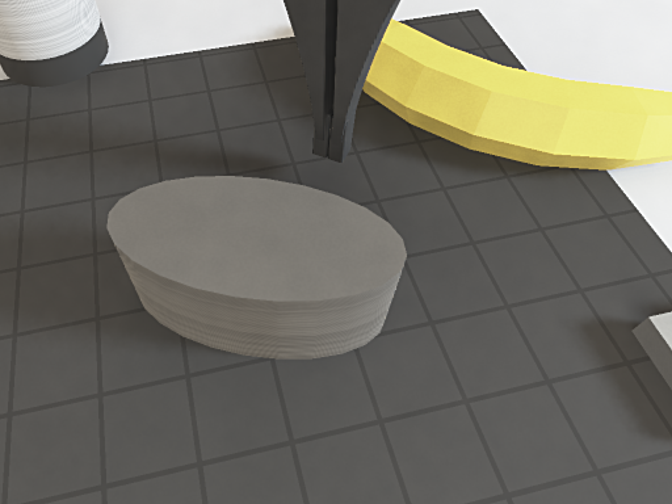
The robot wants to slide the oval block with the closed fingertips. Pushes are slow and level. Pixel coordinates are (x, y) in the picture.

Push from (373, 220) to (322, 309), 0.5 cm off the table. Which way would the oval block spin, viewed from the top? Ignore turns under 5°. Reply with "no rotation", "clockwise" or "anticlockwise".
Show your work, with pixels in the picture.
In the picture, it goes mostly down.
The center of mass is at (255, 269). Projected to the push's height, it's at (257, 291).
The push's line passes right of the center of mass.
Pushing down, right of the center of mass, turns it clockwise.
Answer: clockwise
